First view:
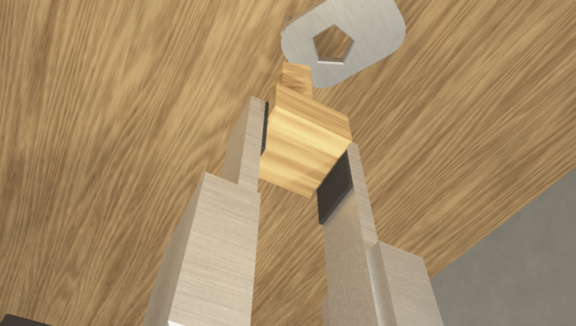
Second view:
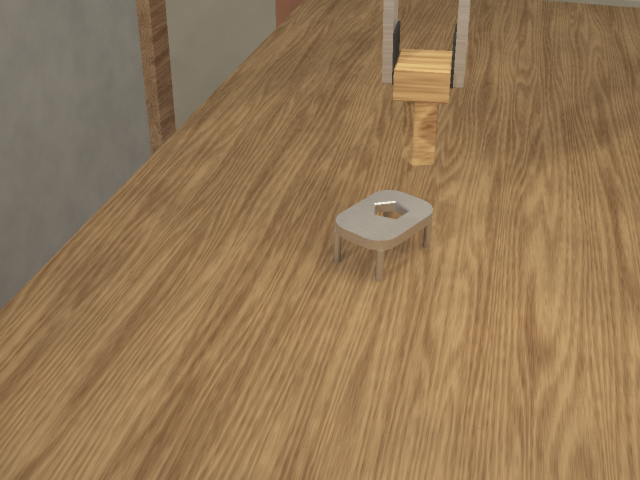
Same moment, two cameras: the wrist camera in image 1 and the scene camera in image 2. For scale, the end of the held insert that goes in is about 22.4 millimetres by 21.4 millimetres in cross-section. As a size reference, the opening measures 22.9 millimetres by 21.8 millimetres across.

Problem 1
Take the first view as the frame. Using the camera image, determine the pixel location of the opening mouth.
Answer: x=332, y=46

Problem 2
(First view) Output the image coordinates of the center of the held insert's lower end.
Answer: x=293, y=81

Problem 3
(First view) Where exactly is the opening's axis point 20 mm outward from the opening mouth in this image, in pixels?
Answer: x=332, y=62

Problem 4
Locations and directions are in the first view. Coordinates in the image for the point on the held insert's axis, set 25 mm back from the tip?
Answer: x=293, y=104

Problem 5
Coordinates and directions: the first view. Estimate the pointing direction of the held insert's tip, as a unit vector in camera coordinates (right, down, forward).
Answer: [0.00, -0.59, 0.81]

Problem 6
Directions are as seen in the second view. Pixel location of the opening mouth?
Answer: x=390, y=209

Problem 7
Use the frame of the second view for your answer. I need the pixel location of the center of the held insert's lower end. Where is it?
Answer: x=419, y=157

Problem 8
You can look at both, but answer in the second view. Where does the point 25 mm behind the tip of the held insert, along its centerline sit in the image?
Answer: x=421, y=122

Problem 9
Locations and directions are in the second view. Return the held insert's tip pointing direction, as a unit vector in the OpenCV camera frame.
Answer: [0.03, 0.83, 0.56]

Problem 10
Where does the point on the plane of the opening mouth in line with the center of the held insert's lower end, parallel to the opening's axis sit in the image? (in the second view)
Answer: x=415, y=202

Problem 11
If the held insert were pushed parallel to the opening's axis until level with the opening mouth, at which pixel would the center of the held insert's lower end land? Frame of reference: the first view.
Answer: x=296, y=53

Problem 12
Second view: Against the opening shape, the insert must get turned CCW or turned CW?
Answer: CW

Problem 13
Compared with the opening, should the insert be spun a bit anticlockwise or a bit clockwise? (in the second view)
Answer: clockwise

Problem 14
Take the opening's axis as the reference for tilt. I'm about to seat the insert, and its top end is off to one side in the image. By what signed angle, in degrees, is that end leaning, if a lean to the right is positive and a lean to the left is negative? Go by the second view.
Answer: -2°

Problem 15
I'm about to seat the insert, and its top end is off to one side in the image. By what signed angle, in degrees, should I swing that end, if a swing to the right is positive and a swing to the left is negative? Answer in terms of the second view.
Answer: 2°

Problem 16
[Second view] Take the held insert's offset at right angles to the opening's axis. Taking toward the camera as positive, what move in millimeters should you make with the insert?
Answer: 12 mm

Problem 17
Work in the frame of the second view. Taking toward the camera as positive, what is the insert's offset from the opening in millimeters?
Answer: -12 mm

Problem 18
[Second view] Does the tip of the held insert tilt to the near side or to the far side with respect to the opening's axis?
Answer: Far side

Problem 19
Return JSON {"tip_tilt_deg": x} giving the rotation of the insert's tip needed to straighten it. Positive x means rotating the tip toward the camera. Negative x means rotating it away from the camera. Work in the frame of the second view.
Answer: {"tip_tilt_deg": 3}

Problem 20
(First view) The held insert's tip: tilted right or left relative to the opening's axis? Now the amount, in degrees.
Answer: Left, 3°

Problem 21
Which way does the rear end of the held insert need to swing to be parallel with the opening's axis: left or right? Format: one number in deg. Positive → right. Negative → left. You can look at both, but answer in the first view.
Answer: -3
